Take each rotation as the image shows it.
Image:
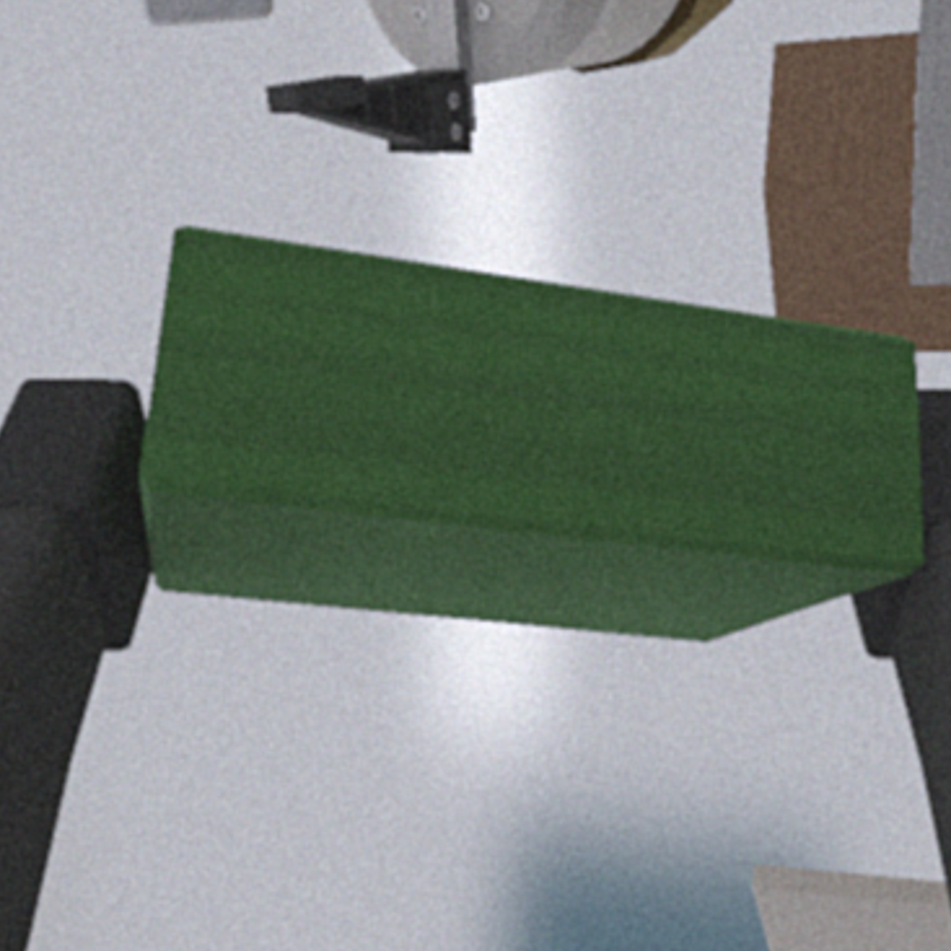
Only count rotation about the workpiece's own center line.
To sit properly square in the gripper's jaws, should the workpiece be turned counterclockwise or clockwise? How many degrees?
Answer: Counterclockwise, 13 deg
